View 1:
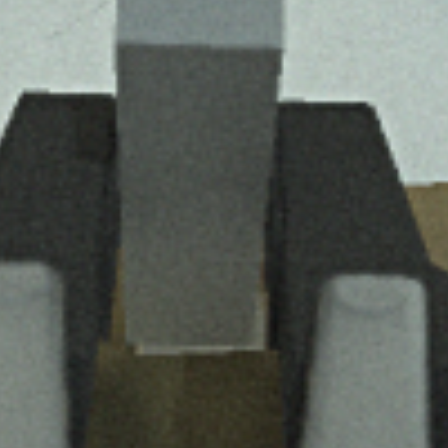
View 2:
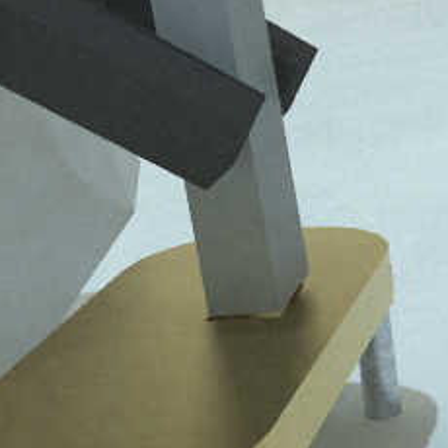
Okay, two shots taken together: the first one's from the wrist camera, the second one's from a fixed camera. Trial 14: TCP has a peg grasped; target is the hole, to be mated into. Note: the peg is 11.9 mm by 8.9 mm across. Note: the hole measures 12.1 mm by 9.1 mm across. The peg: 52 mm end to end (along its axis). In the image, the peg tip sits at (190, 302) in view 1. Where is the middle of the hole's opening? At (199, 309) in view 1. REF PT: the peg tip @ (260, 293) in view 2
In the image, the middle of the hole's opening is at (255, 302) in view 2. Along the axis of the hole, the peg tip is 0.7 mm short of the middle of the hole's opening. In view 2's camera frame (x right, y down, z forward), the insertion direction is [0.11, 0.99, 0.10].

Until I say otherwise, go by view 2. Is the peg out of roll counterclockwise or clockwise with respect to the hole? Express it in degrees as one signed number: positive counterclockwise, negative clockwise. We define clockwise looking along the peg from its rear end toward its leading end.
-3.3
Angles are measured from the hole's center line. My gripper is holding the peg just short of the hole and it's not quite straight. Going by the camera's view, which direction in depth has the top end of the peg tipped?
Toward the camera
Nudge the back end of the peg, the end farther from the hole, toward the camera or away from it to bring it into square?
Away from it
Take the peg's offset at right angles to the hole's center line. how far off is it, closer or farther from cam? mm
farther, 0.7 mm
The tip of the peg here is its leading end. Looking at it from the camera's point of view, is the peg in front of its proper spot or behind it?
behind
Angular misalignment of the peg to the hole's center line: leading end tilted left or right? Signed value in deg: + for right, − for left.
+2.5
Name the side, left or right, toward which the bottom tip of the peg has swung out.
right
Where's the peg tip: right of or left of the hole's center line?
Right
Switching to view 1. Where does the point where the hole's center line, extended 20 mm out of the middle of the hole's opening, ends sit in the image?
(186, 208)
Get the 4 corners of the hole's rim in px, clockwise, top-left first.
(136, 270), (260, 264), (265, 349), (137, 355)
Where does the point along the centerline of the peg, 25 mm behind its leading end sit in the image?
(194, 177)
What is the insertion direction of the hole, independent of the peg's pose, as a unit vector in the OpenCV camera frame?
[0.07, 0.56, 0.83]
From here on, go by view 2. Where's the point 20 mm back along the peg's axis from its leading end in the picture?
(231, 135)
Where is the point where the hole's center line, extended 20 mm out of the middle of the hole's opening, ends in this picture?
(234, 139)
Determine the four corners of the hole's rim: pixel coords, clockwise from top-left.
(233, 288), (304, 283), (279, 316), (204, 321)
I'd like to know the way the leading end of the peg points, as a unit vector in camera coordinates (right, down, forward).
[0.15, 0.97, 0.17]
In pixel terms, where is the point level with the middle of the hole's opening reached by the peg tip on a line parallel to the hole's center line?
(261, 299)
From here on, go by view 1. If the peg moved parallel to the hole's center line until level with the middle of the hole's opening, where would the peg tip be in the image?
(190, 306)
